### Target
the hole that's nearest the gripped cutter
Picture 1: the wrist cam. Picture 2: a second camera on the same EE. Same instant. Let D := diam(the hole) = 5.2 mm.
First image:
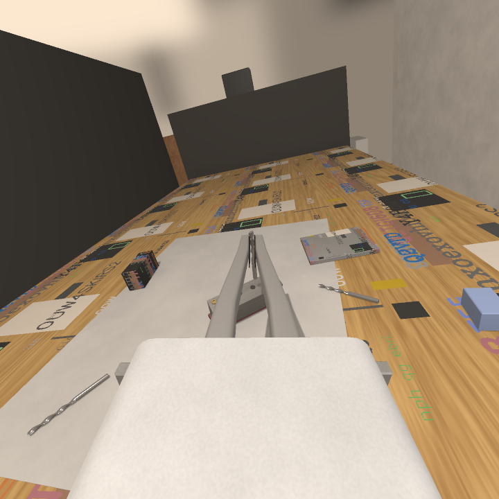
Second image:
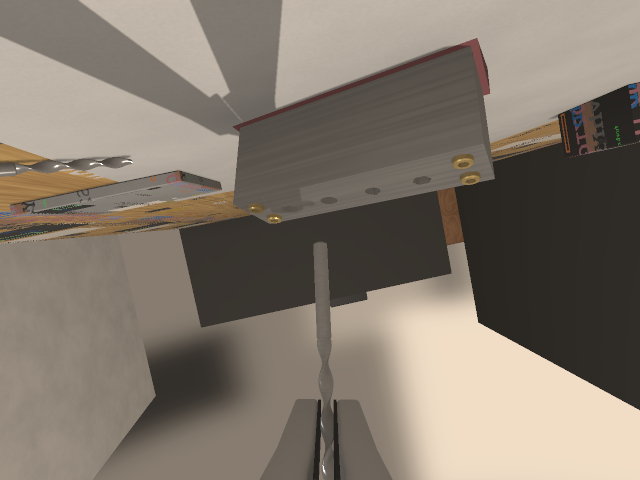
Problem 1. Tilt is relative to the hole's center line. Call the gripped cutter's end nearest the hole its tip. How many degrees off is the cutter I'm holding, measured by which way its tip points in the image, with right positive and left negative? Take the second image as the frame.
-3°

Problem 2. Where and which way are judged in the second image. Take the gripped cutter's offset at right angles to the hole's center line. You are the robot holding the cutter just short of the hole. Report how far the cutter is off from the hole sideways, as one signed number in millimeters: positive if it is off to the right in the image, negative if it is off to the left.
-3 mm

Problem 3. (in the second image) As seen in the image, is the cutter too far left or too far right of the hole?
Too far left

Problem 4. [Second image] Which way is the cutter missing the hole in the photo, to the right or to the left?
It's missing it to the left.

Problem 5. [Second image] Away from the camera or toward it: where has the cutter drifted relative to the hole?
Away from it

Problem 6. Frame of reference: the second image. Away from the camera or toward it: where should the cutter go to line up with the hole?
Toward it

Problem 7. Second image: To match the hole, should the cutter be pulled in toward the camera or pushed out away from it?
Pulled in
